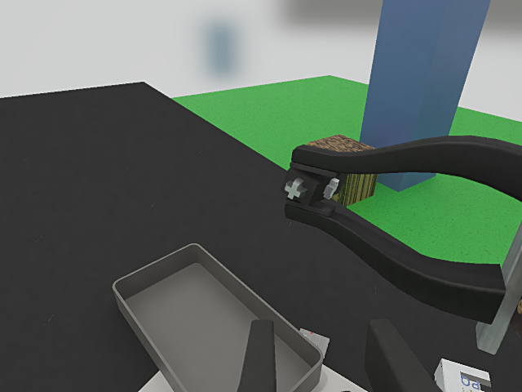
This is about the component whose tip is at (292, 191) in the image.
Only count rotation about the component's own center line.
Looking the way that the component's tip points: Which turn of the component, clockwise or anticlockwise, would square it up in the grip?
clockwise
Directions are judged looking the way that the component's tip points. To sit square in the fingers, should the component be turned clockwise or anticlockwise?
clockwise
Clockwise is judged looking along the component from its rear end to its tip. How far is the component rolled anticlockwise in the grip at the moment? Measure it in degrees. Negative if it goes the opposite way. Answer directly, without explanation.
14
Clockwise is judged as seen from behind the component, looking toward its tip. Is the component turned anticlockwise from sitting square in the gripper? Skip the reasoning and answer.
yes
